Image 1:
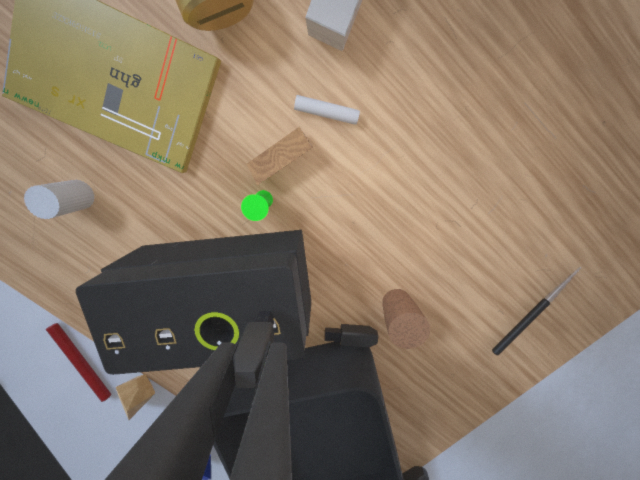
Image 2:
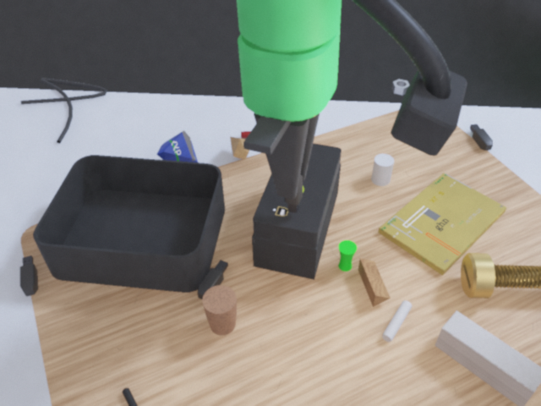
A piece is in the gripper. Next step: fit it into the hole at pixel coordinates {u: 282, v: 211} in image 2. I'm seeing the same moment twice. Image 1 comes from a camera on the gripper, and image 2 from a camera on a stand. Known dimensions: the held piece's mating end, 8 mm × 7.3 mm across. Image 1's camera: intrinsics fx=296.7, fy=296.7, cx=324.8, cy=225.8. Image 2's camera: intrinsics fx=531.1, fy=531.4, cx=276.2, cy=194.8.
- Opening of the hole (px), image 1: [269, 327]
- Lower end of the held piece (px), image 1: [265, 317]
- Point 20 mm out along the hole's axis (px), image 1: [261, 352]
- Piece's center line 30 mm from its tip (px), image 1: [251, 360]
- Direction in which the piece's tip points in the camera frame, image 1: [0.00, -0.30, 0.95]
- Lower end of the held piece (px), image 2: [293, 209]
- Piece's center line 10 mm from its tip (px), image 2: [293, 200]
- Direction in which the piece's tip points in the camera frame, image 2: [0.03, 0.72, 0.70]
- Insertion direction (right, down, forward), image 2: [0.00, 0.71, 0.70]
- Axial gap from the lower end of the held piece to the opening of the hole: 6.0 mm
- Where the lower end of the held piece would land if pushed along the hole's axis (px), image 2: [293, 214]
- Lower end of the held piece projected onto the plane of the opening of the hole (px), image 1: [267, 310]
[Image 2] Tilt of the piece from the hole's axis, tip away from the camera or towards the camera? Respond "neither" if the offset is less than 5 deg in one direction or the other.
neither
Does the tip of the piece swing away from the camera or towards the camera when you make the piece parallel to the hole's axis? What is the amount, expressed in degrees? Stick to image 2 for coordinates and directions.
0 deg
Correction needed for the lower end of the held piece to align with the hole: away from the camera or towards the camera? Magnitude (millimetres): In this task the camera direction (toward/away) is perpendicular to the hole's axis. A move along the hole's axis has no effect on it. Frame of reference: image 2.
Away, 3.1 mm
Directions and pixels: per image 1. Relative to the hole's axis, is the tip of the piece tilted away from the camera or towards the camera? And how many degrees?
Towards, 1 deg
